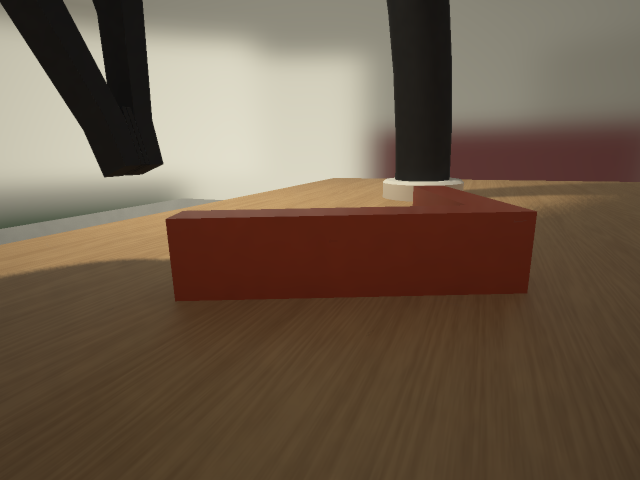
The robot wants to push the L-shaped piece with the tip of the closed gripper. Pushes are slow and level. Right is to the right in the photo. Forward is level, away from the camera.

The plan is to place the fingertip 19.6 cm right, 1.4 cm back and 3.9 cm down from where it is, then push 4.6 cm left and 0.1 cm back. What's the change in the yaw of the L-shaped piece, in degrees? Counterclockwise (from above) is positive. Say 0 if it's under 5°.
0
